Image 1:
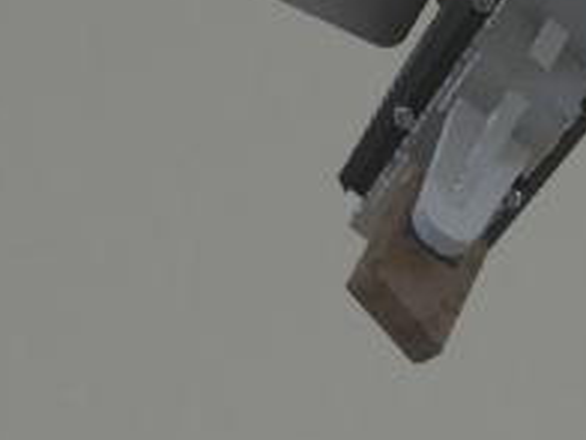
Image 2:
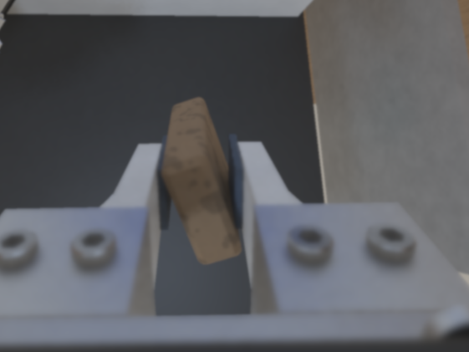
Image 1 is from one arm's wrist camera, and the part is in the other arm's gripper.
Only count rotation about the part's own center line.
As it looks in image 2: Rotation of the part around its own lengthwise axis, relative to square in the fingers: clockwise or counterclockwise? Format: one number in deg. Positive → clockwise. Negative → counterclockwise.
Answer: -18.2
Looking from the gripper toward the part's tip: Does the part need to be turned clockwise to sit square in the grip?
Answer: yes
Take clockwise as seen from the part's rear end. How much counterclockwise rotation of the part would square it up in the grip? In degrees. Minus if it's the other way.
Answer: -18.2
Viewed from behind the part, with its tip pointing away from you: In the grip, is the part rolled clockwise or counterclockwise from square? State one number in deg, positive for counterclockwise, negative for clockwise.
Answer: 18.2
